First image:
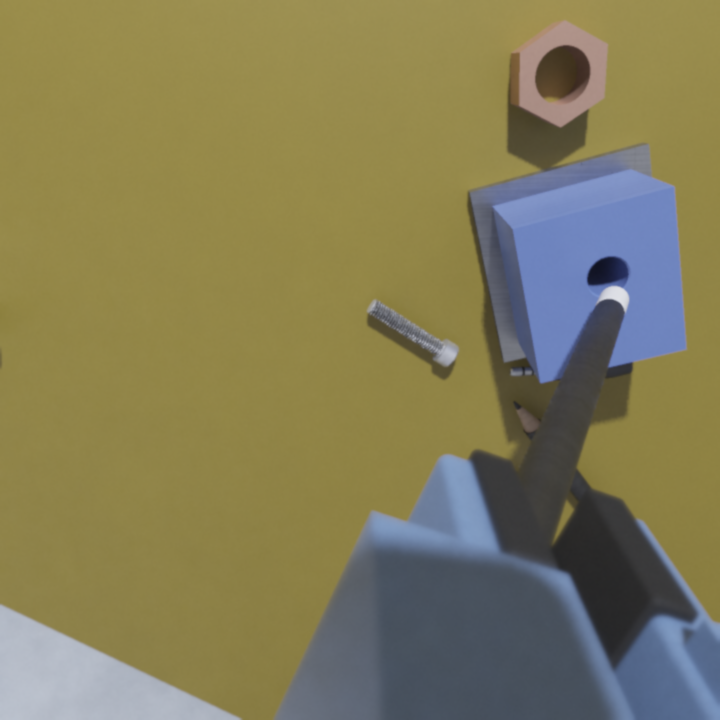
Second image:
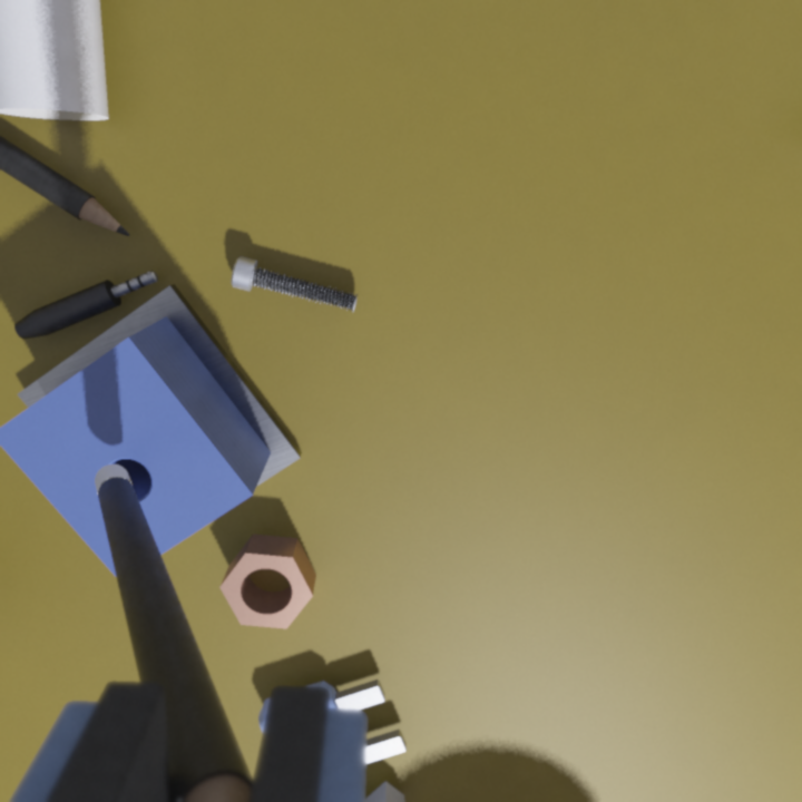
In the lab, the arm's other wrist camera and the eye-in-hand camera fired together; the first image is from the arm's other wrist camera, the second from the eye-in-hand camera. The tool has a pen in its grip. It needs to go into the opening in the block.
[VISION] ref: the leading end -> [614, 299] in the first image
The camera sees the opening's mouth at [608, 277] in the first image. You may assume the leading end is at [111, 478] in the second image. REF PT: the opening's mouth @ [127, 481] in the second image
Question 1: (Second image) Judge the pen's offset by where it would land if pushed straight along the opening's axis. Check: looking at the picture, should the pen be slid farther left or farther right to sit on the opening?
Farther right
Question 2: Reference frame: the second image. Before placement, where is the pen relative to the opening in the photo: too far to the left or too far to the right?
It's too far to the left.
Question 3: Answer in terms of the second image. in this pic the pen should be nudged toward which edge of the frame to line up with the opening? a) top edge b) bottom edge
b
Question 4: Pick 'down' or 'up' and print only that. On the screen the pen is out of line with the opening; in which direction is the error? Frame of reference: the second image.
up
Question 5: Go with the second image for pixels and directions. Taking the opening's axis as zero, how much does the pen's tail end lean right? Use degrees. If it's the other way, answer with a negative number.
24
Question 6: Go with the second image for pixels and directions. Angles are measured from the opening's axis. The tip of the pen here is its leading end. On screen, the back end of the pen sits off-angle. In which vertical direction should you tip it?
Down
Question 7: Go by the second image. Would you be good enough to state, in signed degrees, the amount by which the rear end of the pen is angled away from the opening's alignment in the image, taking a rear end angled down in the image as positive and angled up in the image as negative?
-6°
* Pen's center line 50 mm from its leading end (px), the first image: [591, 357]
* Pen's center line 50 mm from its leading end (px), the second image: [131, 542]
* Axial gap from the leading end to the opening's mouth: 8.1 mm
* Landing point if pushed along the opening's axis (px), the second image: [122, 467]
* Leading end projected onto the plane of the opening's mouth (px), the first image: [604, 290]
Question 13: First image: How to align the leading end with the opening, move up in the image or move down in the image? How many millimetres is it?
Up, 4.0 mm
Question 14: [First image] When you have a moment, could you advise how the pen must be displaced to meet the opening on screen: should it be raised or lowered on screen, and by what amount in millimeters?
Raised, 4.0 mm
